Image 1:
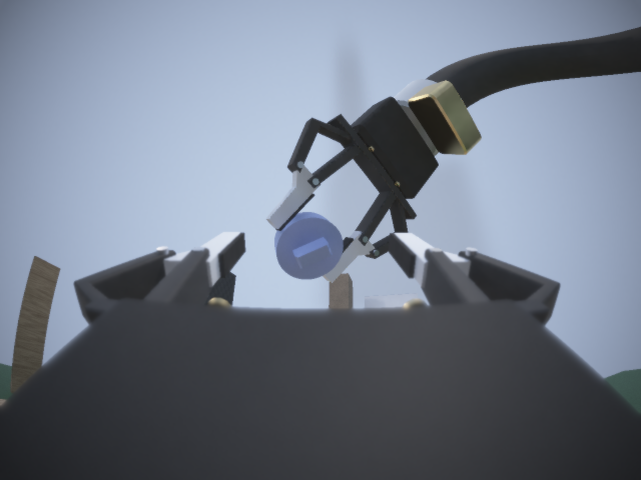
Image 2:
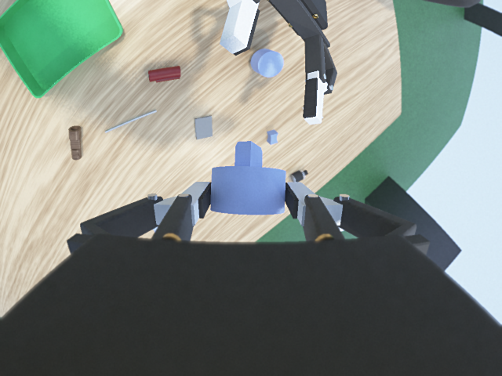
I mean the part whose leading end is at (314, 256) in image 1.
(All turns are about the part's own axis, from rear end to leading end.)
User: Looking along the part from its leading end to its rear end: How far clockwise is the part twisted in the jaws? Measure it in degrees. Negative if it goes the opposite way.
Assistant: 20
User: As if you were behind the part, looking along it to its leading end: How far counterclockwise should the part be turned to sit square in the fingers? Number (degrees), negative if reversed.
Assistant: -20
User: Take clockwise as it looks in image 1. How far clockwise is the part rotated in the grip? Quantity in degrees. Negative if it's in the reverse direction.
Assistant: 20
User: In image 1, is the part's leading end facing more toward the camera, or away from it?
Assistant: Toward
